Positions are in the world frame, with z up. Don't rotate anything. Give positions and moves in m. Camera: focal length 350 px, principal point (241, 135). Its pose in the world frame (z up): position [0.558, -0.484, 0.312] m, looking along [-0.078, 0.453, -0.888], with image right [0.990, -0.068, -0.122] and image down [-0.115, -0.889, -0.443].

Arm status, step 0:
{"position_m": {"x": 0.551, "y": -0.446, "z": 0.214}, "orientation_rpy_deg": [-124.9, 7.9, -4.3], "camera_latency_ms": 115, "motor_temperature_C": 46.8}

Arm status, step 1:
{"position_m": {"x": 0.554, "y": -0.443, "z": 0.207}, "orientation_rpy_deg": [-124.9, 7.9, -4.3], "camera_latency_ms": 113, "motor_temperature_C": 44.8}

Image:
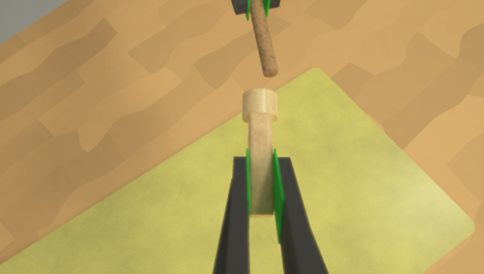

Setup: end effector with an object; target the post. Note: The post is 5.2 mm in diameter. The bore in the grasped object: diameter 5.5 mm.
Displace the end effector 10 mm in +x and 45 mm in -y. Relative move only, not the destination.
{"x": 0.010, "y": -0.045, "z": 0.000}
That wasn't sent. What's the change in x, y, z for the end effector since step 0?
{"x": 0.003, "y": 0.003, "z": -0.007}
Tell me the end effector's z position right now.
0.207 m
